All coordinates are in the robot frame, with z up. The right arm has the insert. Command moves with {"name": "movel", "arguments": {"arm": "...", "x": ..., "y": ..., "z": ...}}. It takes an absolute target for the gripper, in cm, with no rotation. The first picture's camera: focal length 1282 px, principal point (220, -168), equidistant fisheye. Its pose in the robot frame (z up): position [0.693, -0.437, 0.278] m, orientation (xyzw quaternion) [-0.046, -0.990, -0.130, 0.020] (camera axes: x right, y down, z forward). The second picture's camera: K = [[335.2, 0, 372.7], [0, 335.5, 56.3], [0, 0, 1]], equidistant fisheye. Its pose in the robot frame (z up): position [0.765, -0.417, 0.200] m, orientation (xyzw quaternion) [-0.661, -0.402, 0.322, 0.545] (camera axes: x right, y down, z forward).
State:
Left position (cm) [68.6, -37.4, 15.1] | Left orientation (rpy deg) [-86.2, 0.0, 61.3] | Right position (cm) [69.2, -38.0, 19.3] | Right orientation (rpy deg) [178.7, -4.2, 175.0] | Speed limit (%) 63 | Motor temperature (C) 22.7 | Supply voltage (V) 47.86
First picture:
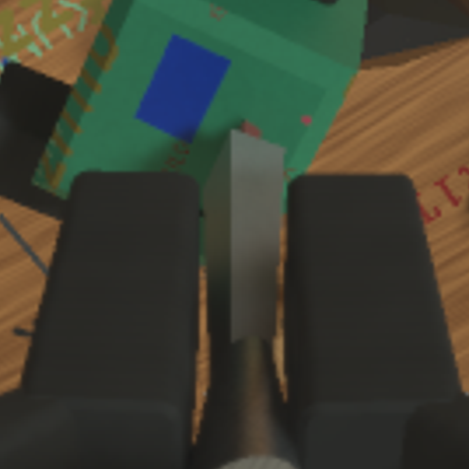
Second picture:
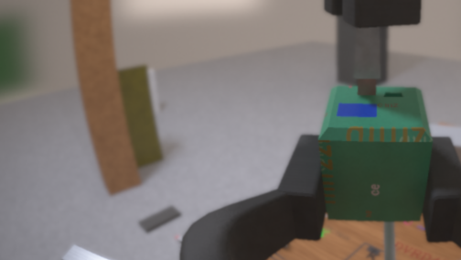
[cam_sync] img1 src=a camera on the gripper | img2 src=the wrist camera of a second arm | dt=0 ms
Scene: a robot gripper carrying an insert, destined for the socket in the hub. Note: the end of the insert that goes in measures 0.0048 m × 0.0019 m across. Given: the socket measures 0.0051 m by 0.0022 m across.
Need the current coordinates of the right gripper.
[69.2, -38.0, 19.3]
